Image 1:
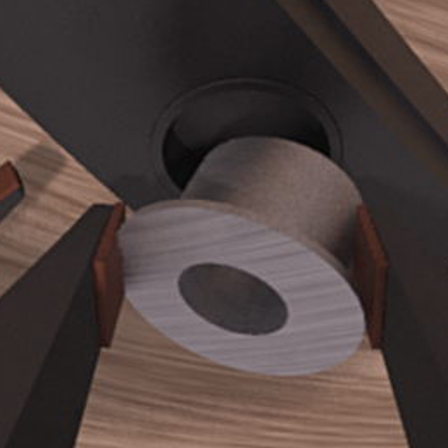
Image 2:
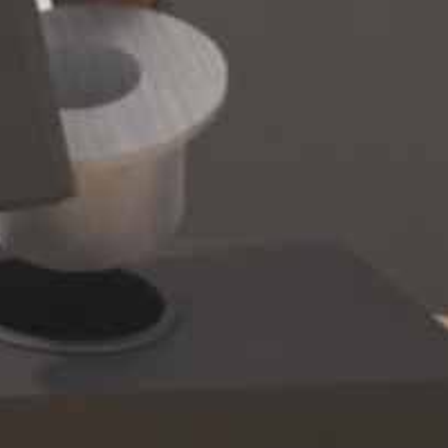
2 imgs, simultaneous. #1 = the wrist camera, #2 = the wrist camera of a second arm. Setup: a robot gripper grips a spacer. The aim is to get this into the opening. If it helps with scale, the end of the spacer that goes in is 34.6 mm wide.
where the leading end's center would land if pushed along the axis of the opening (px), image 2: (76, 282)
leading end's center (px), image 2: (83, 207)
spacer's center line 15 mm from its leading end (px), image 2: (80, 137)
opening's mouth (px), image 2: (63, 294)
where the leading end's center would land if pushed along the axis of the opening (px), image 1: (276, 155)
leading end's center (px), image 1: (279, 202)
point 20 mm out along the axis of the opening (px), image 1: (246, 221)
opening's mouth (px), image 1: (246, 156)
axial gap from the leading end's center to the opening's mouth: 14.8 mm
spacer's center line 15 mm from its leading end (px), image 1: (254, 254)
